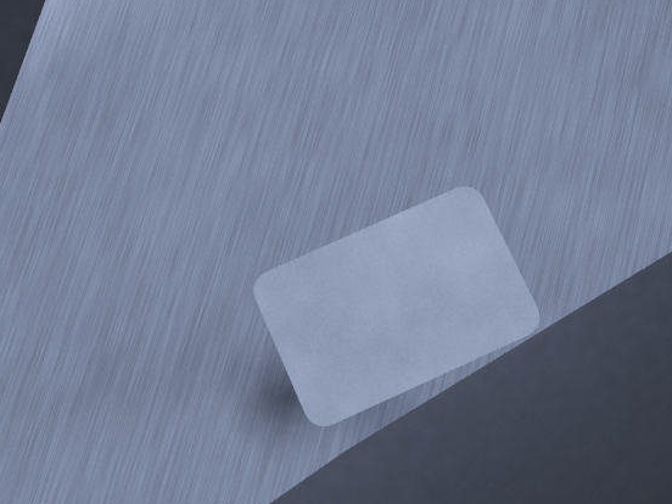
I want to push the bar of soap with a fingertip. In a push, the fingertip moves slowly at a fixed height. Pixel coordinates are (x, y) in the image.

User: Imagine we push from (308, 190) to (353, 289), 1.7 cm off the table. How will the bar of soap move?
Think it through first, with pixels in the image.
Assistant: In the image, it goes mostly down.
The center of mass is at (392, 305).
The push's line passes left of the center of mass.
Pushing down, left of the center of mass, turns it counterclockwise.
Answer: It slides, and turns counterclockwise by about 10° (seen from above).
